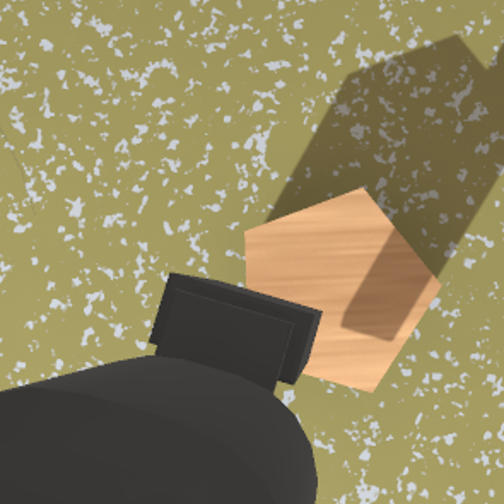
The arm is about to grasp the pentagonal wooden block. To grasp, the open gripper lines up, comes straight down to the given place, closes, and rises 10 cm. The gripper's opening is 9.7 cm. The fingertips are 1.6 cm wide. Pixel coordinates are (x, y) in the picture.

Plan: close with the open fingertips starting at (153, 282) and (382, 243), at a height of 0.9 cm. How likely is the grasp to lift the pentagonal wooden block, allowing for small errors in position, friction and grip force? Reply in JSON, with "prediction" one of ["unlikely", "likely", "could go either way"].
{"prediction": "unlikely"}
